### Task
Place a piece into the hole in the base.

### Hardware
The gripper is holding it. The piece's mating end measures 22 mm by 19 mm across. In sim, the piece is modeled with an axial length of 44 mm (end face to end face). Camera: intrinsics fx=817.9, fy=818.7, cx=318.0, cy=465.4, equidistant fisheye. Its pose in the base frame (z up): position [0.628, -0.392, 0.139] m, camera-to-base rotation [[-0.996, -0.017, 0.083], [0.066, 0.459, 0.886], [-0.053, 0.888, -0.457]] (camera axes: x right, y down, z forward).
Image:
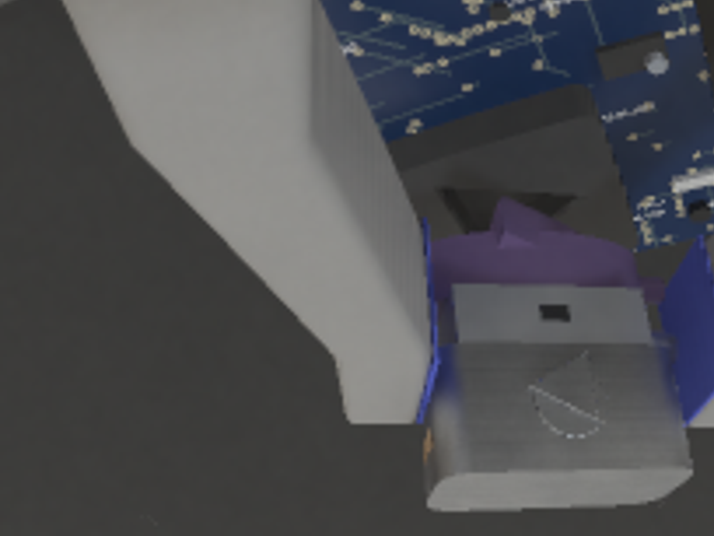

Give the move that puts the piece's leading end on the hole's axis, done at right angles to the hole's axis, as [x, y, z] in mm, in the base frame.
[0.3, 10.1, -1.1]
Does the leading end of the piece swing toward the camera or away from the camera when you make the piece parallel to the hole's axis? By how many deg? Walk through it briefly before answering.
Leading end at (519, 224)
30 mm back along its center line: (548, 397)
If it were straight, that would be at (545, 393)
The difference has a component of 3.6 px away from the camera
At about 2.95 px/mm, that's 3.6 / 2.95 = 1.2 mm
Its rear end leans asin(1.2 / 30) = 2° that way, so its leading end points toward the camera
So: Away, 2°
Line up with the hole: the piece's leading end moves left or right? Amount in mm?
Left, 2.6 mm
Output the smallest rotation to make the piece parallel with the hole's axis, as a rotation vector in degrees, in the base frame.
[2, 1, 0]
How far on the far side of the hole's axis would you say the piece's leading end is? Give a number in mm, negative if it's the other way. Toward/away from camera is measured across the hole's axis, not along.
-9.8
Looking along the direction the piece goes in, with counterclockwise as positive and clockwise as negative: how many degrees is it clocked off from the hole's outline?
-30°
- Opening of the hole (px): (503, 219)
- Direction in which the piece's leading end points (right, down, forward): [-0.03, -0.95, 0.32]
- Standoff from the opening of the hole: 8.9 mm
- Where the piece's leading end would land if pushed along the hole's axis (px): (512, 182)
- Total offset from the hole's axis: 10.1 mm
